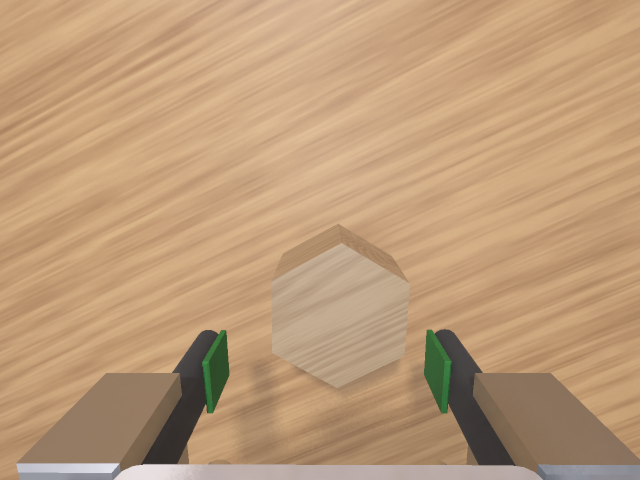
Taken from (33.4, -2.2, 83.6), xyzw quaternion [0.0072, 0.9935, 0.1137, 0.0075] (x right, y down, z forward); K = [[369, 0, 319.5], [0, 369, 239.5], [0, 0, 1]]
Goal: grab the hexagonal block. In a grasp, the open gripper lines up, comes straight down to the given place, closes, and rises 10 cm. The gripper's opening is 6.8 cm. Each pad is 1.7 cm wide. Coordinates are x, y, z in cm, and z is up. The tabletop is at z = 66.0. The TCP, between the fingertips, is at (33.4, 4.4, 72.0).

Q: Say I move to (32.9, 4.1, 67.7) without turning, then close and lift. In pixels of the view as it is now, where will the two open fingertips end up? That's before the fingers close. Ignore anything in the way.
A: (263, 295) and (411, 294)

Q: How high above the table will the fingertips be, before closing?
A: 1.7 cm

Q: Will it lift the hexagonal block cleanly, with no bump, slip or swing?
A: Yes
